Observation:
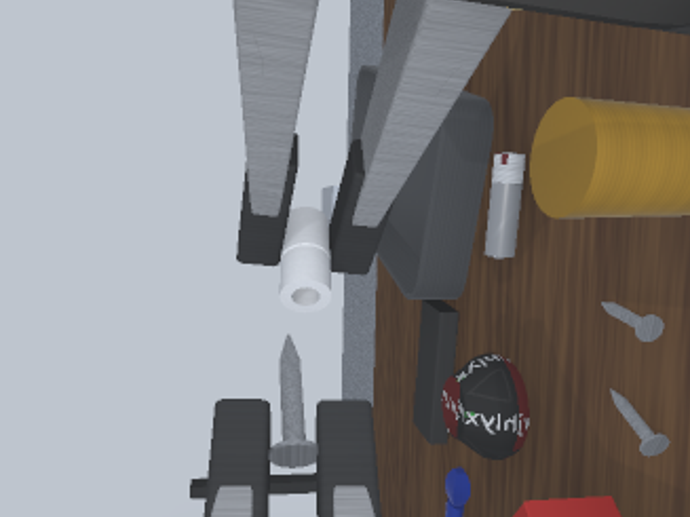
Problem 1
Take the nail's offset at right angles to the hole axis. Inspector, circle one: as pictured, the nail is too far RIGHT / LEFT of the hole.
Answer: Left

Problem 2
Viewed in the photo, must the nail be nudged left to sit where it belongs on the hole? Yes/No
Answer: No

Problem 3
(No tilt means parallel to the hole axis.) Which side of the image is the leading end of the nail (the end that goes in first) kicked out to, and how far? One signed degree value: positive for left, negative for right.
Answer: 3°
